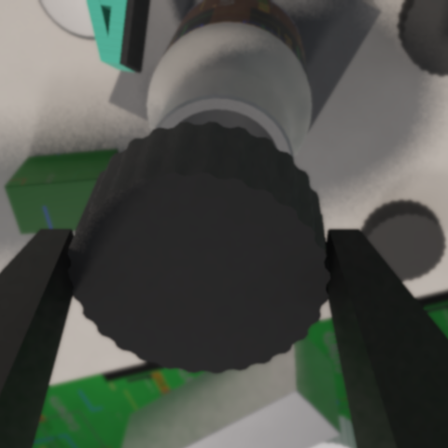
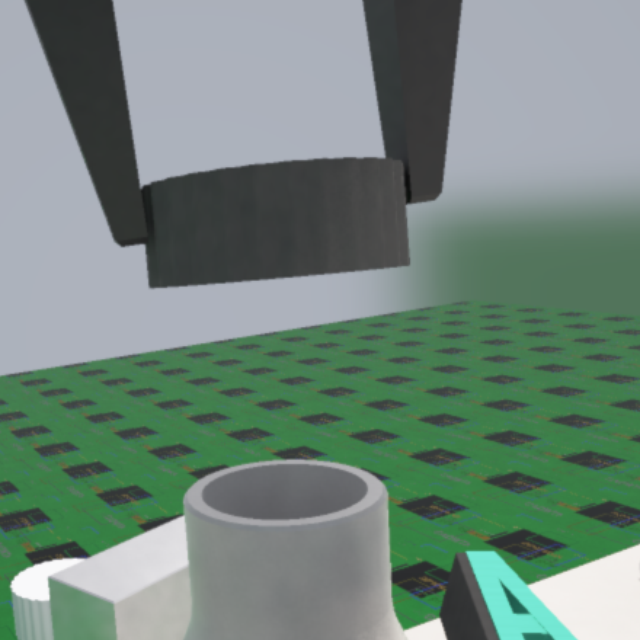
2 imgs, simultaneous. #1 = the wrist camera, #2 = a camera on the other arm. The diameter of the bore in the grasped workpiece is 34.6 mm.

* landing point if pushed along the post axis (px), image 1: x=220, y=145
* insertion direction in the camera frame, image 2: [0.07, 0.99, 0.15]
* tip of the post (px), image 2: x=283, y=489
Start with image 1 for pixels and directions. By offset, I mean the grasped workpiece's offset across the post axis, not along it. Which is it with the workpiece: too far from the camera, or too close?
Too close to the camera, 5.4 mm.
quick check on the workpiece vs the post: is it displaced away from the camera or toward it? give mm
toward the camera, 5.4 mm
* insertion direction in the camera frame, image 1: [0.07, -0.54, 0.84]
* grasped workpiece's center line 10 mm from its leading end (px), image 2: x=272, y=210
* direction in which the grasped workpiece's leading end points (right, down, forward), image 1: [0.06, -0.61, 0.79]
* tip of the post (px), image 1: x=219, y=168
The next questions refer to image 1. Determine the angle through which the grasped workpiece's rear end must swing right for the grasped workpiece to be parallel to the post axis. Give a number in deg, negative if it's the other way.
-1
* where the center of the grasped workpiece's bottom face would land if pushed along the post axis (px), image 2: x=290, y=500
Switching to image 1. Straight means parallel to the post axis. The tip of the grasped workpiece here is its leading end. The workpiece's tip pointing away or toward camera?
toward
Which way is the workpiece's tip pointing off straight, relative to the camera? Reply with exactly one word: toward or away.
toward
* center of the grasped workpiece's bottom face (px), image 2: x=277, y=276
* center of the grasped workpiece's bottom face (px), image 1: x=205, y=228
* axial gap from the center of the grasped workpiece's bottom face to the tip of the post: 35.3 mm
